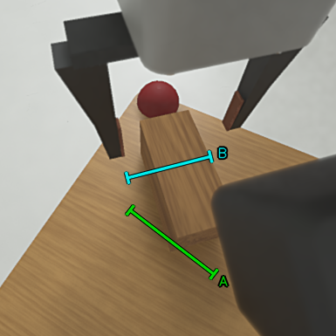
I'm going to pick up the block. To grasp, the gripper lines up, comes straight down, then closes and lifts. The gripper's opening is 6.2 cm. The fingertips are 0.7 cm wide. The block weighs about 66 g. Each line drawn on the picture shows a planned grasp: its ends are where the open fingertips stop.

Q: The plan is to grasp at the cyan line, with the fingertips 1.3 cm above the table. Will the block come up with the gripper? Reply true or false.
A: true
